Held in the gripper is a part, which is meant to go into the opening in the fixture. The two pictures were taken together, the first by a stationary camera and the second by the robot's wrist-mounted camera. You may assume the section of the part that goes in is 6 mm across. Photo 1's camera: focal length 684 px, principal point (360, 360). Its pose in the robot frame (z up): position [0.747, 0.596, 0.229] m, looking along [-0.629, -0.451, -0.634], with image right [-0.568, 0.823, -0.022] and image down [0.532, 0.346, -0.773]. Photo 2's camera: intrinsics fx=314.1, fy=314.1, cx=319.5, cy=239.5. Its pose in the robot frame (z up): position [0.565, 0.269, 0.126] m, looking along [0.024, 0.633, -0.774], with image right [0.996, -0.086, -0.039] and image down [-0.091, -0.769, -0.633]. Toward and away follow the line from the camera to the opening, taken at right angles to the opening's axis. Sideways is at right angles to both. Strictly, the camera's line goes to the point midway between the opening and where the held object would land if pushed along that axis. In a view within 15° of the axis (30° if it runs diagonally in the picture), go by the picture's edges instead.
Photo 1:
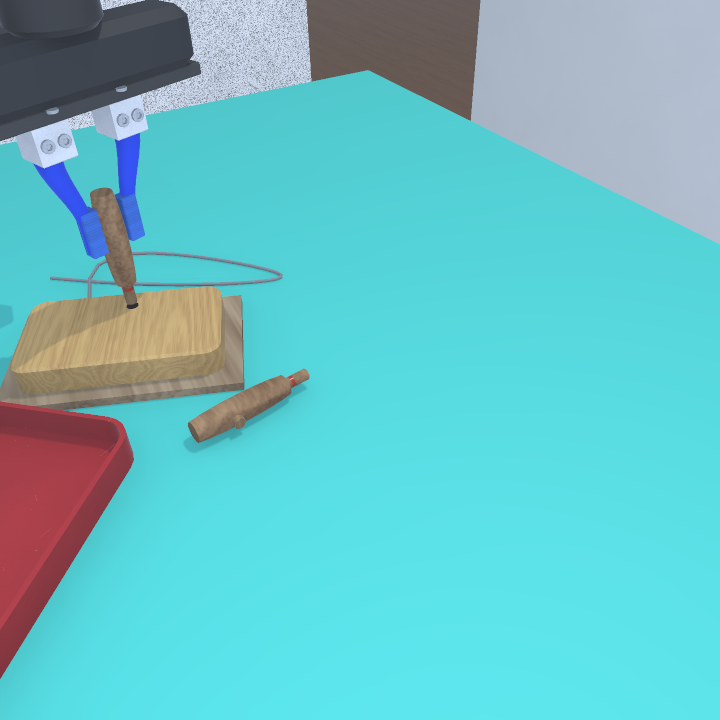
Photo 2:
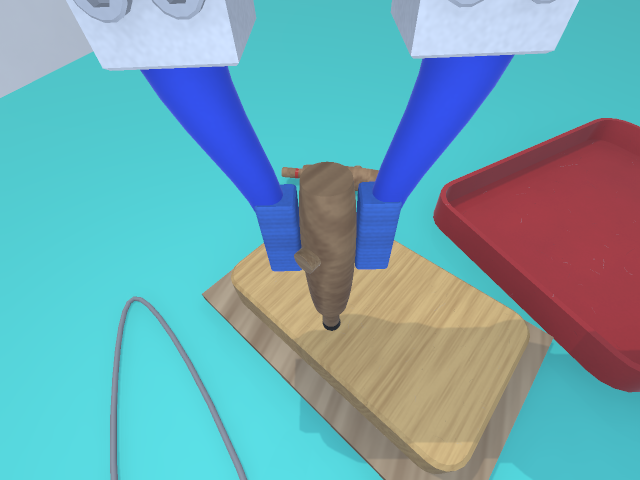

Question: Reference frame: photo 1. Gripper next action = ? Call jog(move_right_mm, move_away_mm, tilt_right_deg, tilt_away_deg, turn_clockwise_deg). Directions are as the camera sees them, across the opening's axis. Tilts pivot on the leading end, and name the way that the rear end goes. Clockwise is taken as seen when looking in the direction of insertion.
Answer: jog(-0.2, 0.0, 0, 0, 0)
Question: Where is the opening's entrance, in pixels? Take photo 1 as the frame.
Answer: (132, 305)
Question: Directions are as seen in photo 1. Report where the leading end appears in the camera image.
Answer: (131, 301)
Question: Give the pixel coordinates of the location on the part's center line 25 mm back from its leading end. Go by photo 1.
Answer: (120, 261)
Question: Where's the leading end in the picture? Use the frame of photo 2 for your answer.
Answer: (331, 319)
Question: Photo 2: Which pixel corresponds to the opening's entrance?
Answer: (331, 322)
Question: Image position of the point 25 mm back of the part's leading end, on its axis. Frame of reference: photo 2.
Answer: (329, 281)
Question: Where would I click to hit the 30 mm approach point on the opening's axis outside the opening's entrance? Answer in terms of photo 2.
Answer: (330, 276)
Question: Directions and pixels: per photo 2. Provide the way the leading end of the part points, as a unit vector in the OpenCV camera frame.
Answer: [0.04, 0.63, 0.77]
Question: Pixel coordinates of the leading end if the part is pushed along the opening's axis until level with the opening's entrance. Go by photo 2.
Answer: (331, 322)
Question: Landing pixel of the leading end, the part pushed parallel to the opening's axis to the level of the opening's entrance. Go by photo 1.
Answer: (132, 305)
